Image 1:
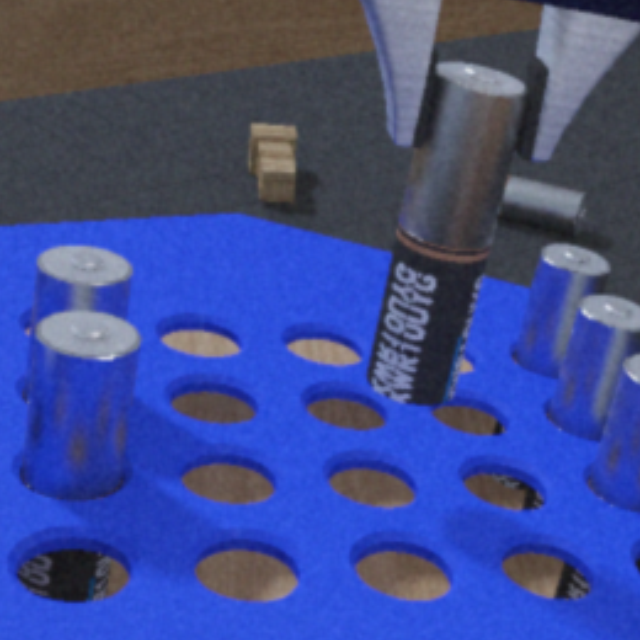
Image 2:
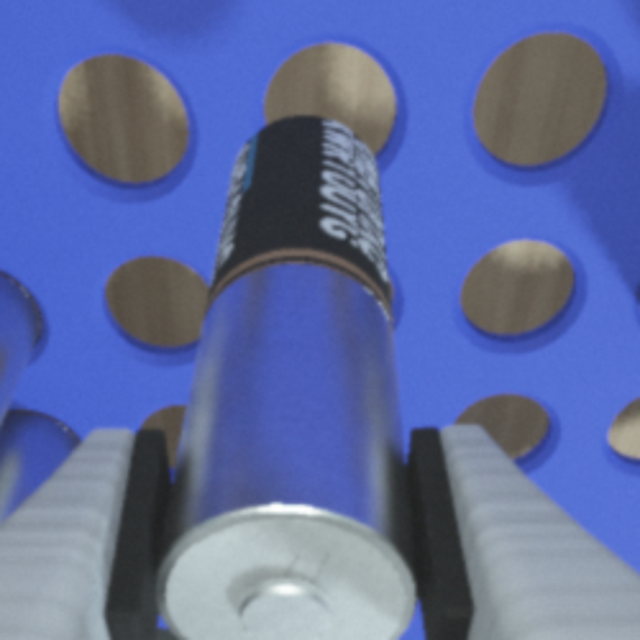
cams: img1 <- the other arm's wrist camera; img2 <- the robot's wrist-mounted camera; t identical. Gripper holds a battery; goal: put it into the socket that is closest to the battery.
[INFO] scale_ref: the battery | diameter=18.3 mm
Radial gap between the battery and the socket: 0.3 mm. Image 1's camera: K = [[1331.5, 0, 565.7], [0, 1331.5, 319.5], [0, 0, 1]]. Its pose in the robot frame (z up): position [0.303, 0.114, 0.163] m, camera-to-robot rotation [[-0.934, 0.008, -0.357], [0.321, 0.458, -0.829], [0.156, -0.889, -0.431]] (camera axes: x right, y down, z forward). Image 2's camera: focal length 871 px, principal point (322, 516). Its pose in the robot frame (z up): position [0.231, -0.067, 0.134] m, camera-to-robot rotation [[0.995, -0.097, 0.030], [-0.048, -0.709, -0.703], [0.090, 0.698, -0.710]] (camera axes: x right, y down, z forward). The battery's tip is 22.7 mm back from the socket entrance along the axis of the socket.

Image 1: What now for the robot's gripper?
Shift the battery 0.28 cm left and 0.09 cm closer to the camera. Then guide it straight in.
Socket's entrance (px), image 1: (374, 477)
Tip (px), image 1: (410, 384)
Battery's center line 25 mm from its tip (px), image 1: (435, 273)
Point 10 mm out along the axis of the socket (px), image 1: (384, 436)
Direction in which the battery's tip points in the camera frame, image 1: [-0.25, 0.89, 0.39]
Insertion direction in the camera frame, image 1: [-0.25, 0.89, 0.39]
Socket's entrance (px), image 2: (329, 119)
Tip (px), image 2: (305, 191)
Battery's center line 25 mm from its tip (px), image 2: (300, 299)
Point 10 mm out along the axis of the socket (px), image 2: (329, 148)
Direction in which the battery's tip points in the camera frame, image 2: [0.01, -0.70, 0.71]
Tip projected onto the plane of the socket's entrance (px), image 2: (308, 120)
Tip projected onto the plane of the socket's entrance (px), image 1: (388, 478)
